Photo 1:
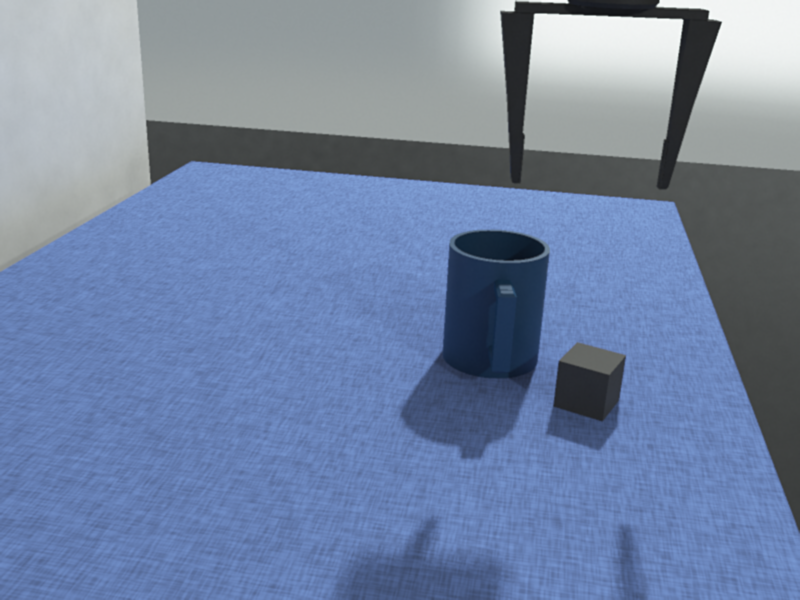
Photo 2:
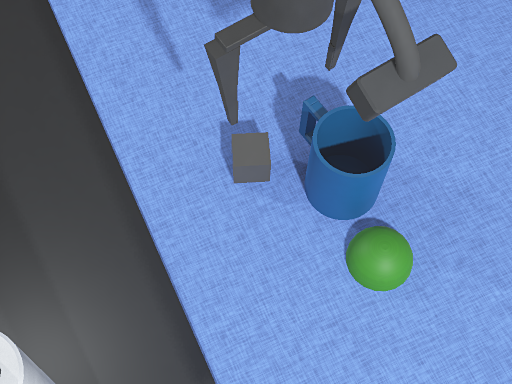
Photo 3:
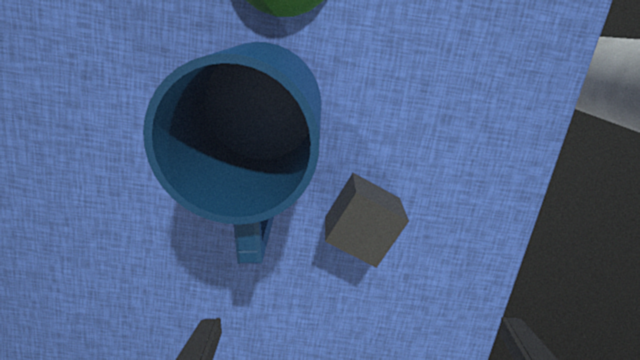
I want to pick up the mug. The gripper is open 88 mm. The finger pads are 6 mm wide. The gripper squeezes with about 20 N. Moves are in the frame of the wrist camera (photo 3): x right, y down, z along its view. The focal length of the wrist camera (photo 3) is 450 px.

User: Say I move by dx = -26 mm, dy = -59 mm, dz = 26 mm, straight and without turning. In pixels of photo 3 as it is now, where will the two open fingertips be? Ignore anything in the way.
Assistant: (168, 146) and (402, 144)

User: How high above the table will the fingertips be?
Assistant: 102 mm

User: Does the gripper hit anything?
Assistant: No

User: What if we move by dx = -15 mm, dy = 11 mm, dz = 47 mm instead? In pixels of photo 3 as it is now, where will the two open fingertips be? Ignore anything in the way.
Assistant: (209, 314) and (419, 313)

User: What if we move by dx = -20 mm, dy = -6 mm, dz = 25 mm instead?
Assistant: (182, 288) and (418, 287)

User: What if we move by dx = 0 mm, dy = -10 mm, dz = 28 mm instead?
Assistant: (237, 274) and (470, 274)

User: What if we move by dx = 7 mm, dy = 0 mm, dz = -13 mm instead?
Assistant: (234, 339) and (541, 339)
